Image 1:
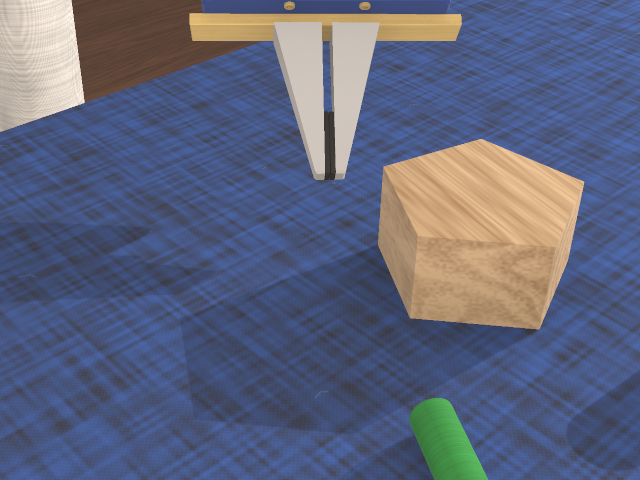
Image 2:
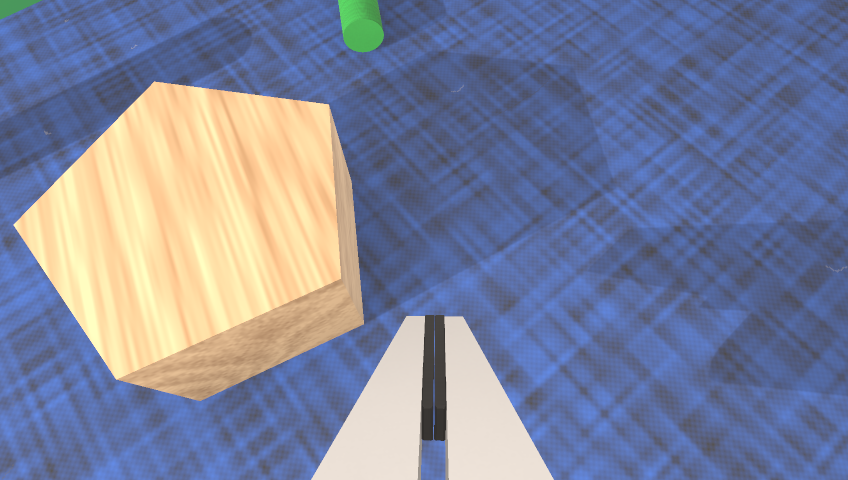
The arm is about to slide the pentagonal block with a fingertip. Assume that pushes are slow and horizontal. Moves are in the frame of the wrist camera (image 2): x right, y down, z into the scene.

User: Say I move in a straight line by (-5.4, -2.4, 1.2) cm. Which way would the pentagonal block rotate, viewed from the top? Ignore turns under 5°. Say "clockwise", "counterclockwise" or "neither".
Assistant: neither

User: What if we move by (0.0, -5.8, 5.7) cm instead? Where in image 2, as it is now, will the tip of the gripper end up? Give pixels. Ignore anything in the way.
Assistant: (431, 140)

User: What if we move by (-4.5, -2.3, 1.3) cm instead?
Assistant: (268, 235)
